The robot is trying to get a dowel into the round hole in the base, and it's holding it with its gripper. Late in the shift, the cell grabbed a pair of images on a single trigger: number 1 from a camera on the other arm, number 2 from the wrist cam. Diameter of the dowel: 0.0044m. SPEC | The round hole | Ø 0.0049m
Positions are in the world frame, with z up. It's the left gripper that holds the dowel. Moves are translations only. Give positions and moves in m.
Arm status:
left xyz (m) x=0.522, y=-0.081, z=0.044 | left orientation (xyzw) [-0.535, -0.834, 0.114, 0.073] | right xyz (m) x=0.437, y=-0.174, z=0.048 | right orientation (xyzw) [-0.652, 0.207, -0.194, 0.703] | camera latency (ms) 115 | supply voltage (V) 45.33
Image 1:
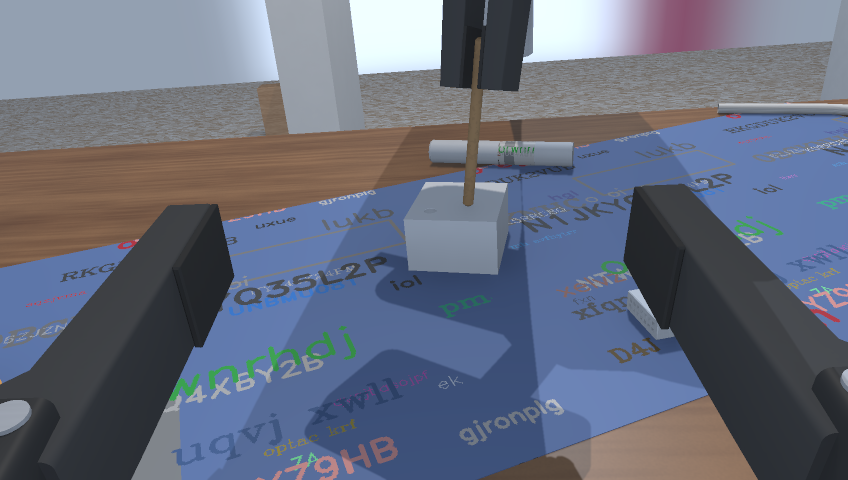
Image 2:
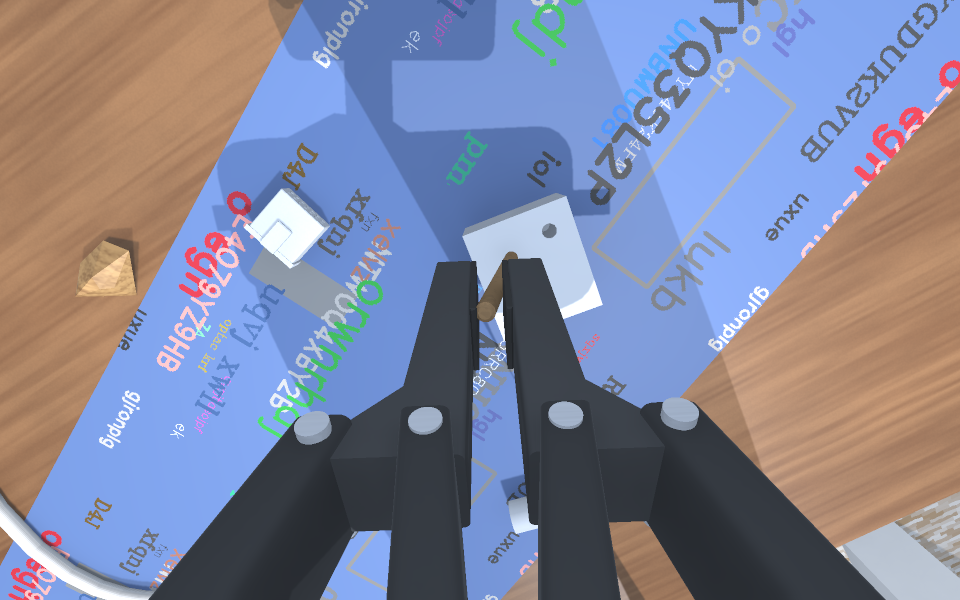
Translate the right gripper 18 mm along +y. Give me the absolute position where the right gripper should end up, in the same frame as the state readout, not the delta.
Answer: x=0.437, y=-0.156, z=0.048
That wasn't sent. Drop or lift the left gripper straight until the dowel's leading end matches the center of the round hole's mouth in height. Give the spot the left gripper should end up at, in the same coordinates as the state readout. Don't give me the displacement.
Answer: x=0.522, y=-0.081, z=0.043
